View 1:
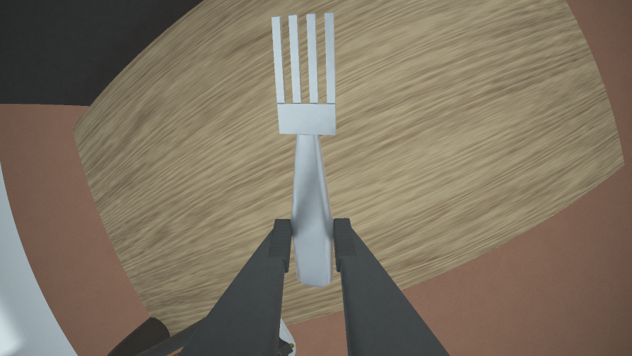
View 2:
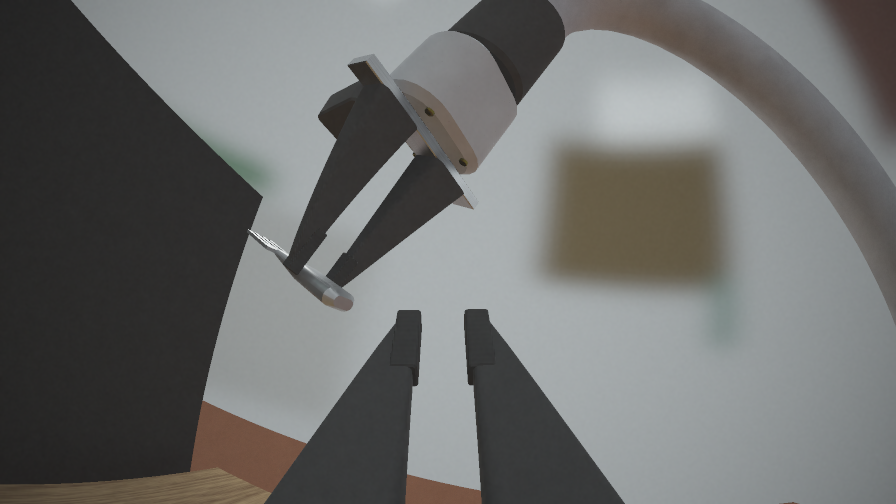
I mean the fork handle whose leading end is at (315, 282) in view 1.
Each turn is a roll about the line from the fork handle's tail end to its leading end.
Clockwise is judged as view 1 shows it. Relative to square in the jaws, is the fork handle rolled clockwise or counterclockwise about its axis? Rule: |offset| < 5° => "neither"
clockwise

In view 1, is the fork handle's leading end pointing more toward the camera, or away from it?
away

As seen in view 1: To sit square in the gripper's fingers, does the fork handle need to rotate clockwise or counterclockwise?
counterclockwise
